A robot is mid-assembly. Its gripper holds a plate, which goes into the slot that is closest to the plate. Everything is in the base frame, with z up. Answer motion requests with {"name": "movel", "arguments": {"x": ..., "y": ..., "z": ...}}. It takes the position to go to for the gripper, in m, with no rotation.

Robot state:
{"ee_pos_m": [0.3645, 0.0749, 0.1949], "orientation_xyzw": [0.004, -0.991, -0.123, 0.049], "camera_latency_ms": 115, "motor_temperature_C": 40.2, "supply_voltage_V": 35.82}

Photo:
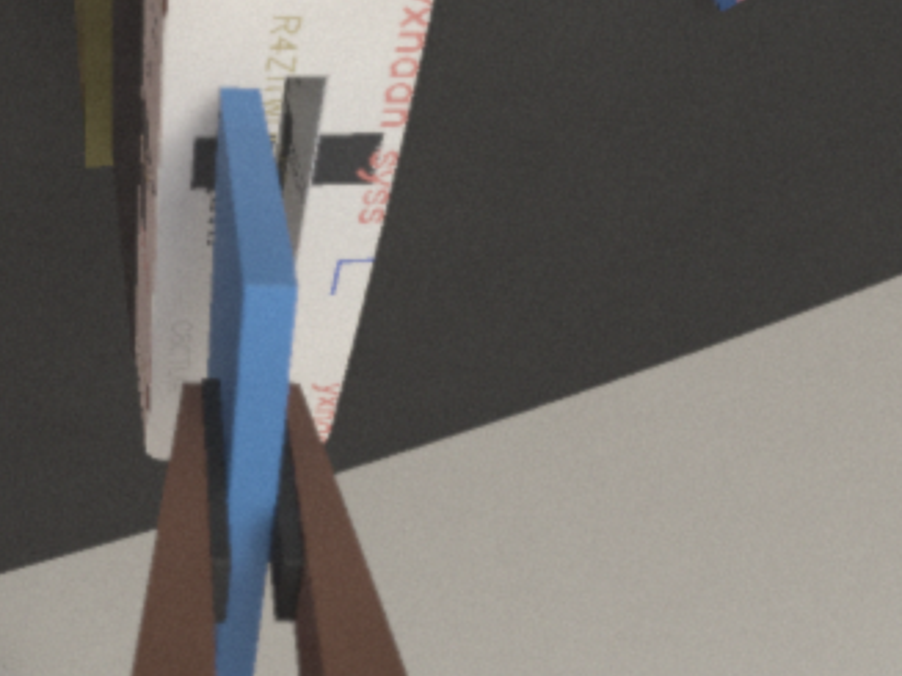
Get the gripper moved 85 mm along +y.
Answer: {"name": "movel", "arguments": {"x": 0.3645, "y": 0.1599, "z": 0.1949}}

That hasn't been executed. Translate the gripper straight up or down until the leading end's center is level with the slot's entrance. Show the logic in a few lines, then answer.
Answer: Now at [0.3645, 0.0749, 0.1949]
Move by [0.0000, 0.0000, -0.0084]
x: 0.3645 + 0.0000 = 0.3645
y: 0.0749 + 0.0000 = 0.0749
z: 0.1949 - 0.0084 = 0.1865
Answer: {"name": "movel", "arguments": {"x": 0.3645, "y": 0.0749, "z": 0.1865}}
